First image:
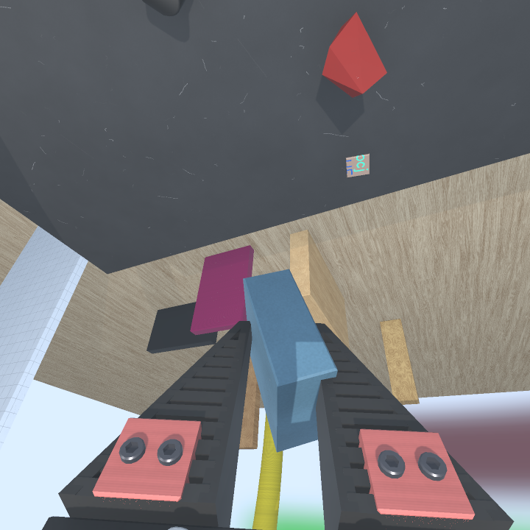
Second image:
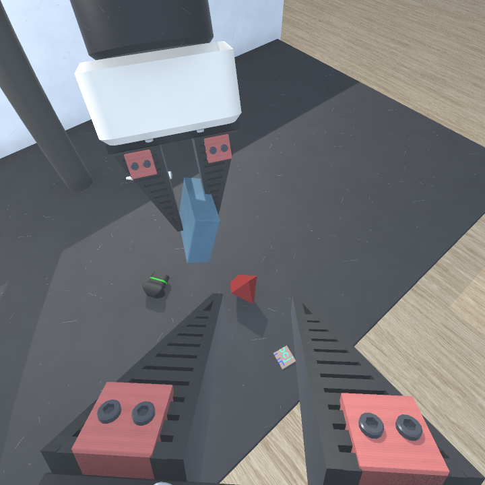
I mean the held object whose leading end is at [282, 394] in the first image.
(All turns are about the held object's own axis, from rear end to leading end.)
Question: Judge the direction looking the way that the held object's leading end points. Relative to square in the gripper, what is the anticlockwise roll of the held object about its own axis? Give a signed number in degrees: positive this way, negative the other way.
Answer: 18.4
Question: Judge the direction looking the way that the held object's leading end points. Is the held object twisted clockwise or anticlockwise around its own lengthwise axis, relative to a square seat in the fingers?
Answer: anticlockwise
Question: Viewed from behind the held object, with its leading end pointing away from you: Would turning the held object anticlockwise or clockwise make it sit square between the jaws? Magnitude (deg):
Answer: clockwise, 18.4°
